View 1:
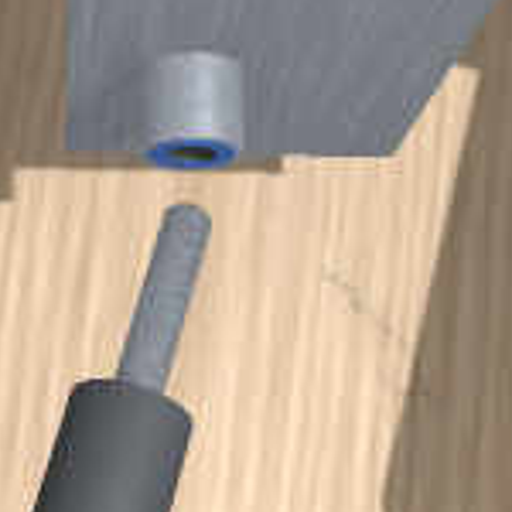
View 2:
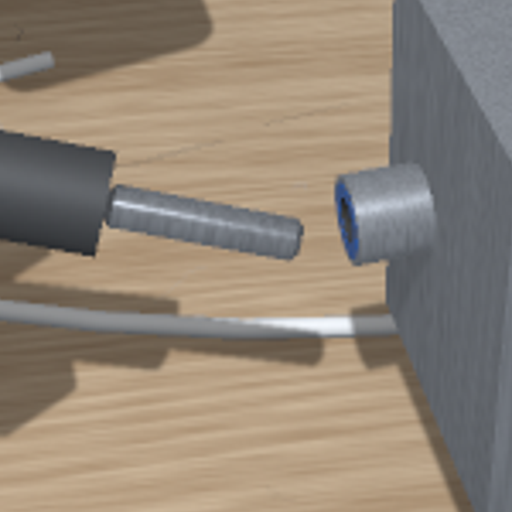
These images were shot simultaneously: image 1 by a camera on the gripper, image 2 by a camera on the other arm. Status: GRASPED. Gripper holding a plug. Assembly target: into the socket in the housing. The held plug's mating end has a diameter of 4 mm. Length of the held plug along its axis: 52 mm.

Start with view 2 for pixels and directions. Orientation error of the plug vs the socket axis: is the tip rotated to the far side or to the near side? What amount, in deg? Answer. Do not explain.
2.6 deg to the near side
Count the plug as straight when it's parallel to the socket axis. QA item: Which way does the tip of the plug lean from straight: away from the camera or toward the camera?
The tip leans 2.6° toward the camera.
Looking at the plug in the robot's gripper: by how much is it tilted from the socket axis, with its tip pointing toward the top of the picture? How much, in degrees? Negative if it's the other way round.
-20.8
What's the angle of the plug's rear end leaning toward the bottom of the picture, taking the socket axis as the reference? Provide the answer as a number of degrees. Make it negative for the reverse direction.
-20.8
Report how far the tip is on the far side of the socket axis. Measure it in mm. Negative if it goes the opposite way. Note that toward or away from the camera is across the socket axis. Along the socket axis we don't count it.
+1
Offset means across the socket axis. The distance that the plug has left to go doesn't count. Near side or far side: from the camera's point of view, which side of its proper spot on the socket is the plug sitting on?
Far side
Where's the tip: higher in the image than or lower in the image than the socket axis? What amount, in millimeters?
1 mm lower
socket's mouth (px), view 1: (191, 154)
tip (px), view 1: (190, 212)
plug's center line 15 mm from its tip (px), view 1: (142, 374)
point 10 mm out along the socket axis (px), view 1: (192, 274)
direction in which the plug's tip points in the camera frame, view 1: [0.27, -0.83, 0.49]
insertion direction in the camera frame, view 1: [0.00, -0.96, 0.28]
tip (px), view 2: (300, 240)
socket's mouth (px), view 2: (347, 220)
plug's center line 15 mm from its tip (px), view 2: (139, 210)
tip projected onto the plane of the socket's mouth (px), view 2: (346, 232)
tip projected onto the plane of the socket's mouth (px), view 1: (189, 159)
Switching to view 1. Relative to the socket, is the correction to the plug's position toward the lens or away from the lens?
Toward the lens
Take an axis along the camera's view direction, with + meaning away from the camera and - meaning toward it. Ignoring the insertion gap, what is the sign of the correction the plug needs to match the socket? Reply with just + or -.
-
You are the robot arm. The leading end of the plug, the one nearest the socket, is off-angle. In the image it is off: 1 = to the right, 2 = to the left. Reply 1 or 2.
1
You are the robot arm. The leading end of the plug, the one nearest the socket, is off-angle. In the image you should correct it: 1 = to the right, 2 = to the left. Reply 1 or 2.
2
